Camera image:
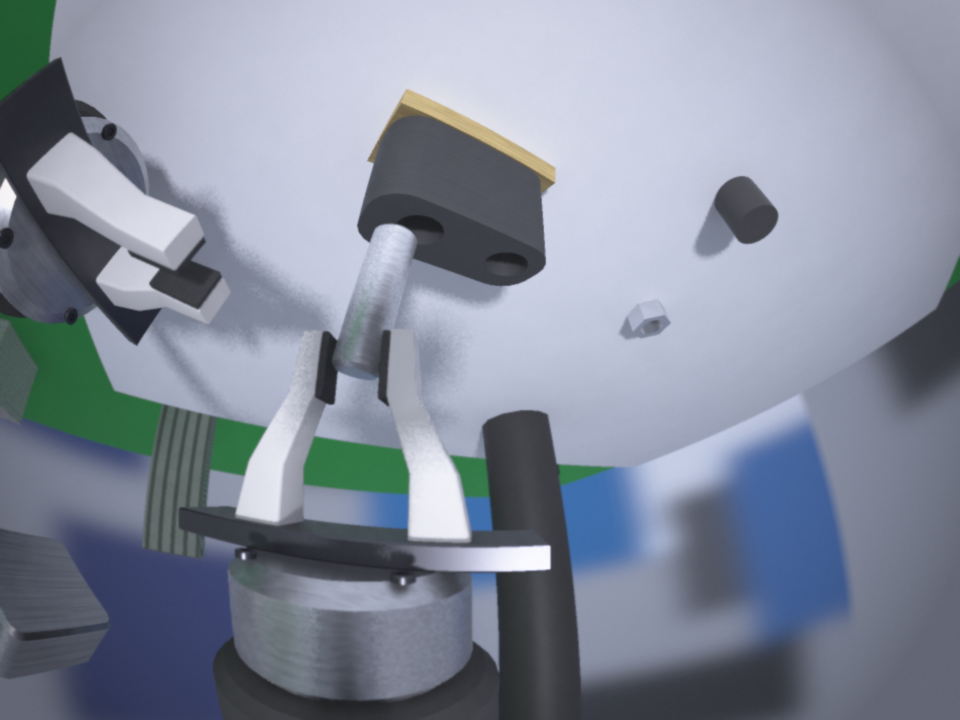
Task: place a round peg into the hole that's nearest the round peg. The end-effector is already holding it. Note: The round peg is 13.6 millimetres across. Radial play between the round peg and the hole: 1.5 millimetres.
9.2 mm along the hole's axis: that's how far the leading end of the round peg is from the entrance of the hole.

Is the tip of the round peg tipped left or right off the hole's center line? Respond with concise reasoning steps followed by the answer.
Tip at (396, 235)
30 mm back along its center line: (368, 325)
If it were straight, that would be at (382, 326)
The difference has a component of 14.2 px left
At about 3.7 px/mm, that's 14.2 / 3.7 = 3.8 mm
Its rear end leans asin(3.8 / 30) = 7° that way, so its tip points right
=> right

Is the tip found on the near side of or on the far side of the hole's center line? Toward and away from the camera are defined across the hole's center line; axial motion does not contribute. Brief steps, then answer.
Tip at (396, 235), hole at (419, 230)
Gap along the axis ≈ 9.2 mm
Pushed straight in, it lands at (400, 212)
Its miss has a component of 15.9 px to the near side
Scale that way ≈ 1.87 px/mm
Offset = 15.9 / 1.87 = 8.5 mm
=> near side
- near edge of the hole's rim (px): (422, 215)
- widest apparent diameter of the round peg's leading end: 36 px
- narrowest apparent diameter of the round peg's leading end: 20 px
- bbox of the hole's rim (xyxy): [394, 215, 444, 244]
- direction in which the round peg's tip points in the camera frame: [0.16, -0.93, 0.32]
